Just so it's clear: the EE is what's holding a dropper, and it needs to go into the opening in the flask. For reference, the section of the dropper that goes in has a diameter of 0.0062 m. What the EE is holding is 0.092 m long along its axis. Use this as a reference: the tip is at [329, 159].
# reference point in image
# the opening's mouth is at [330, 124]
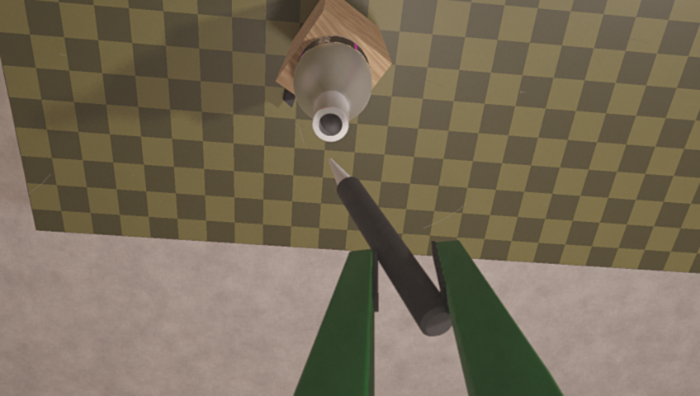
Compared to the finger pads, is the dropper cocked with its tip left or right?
Left
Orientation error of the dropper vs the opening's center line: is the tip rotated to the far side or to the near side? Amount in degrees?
1° to the near side
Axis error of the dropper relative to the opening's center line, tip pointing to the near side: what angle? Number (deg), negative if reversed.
+1
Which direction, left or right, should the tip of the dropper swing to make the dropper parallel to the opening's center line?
Right
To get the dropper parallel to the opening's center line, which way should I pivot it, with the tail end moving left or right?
Left
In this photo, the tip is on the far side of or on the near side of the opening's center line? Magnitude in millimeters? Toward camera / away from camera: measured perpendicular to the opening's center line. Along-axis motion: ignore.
4.2 mm to the far side
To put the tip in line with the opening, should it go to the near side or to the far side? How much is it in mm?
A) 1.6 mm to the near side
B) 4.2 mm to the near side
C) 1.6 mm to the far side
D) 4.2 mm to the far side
B
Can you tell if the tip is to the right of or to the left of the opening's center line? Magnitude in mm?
0.5 mm right
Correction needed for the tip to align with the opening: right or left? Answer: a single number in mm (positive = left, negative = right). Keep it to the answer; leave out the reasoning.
+0.5
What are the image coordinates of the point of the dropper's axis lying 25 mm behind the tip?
[350, 190]
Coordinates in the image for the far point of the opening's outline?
[329, 136]
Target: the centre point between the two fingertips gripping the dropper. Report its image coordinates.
[404, 252]
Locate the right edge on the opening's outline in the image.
[342, 125]
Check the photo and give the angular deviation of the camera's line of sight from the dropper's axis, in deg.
28
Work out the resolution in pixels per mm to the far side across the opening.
2.4
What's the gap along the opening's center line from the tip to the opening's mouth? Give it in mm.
26.2 mm
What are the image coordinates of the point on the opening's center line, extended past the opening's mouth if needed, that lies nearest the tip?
[329, 148]
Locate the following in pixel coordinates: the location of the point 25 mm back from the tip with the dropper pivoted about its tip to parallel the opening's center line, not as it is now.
[328, 189]
